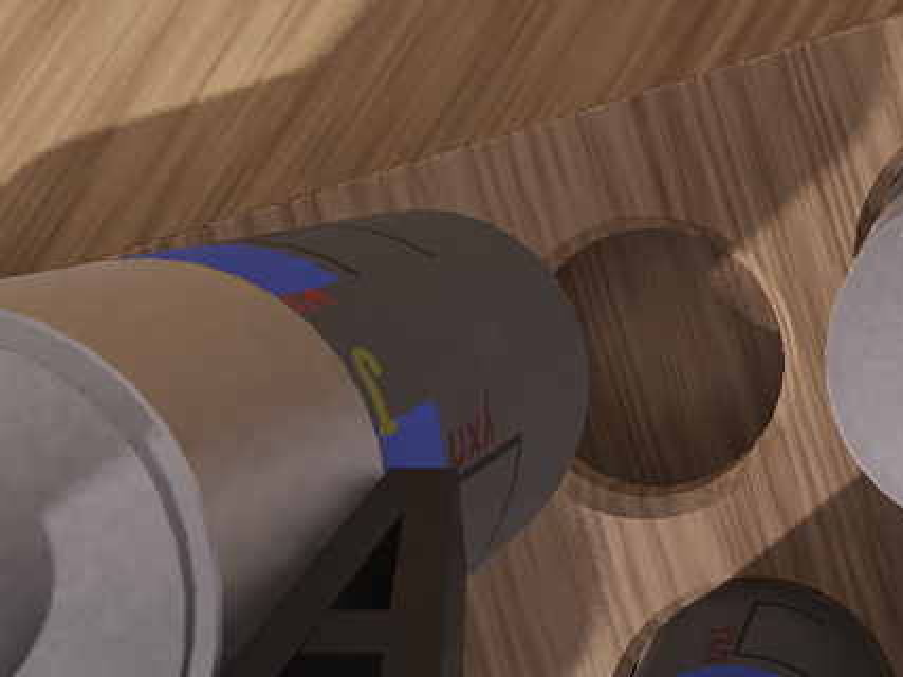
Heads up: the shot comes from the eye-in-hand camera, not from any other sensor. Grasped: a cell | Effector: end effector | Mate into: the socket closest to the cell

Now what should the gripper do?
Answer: Swing the cell's rear end 6° down in the image, pivoting on its tip. Shift the cell 10.0 mm right and 11.1 mm down in the image. Then slide it straight in.
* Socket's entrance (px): (647, 366)
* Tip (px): (412, 389)
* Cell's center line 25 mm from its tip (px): (269, 458)
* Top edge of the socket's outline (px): (648, 231)
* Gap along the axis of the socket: 44.7 mm
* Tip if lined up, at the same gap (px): (518, 510)
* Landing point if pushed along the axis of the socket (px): (568, 277)
